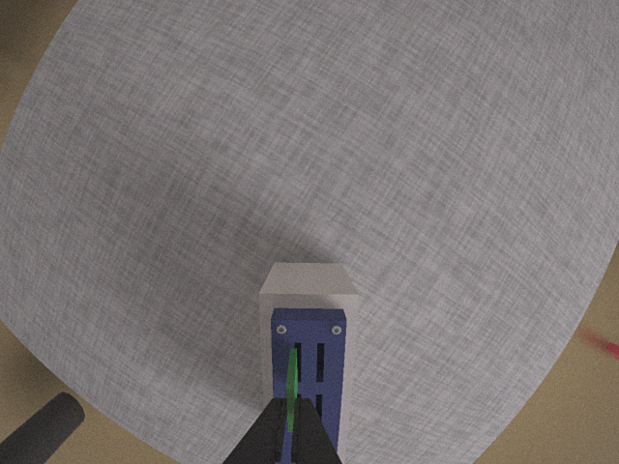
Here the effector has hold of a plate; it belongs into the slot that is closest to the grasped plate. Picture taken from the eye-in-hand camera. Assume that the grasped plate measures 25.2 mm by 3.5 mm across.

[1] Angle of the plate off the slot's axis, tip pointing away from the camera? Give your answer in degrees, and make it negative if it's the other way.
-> 0
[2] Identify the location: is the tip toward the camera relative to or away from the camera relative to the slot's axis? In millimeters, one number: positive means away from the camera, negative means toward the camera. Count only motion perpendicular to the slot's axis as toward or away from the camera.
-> +2.6
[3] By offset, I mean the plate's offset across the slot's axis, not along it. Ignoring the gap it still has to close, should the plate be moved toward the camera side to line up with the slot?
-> Yes
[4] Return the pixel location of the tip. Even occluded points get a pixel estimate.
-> [293, 368]
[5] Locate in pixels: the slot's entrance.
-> [297, 363]
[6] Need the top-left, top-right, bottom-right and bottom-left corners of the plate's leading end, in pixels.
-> [290, 348], [296, 348], [297, 386], [291, 386]
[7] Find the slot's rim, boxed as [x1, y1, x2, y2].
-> [294, 342, 301, 382]
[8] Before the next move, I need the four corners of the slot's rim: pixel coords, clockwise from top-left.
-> [294, 342], [301, 342], [301, 382], [294, 382]
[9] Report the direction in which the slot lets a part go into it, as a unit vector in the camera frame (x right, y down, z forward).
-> [-0.01, -0.12, 0.99]
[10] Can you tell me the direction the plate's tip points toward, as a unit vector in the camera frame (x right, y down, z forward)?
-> [-0.01, -0.11, 0.99]
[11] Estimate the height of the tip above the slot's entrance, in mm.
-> 1.6 mm
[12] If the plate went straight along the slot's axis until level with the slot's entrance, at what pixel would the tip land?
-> [294, 366]
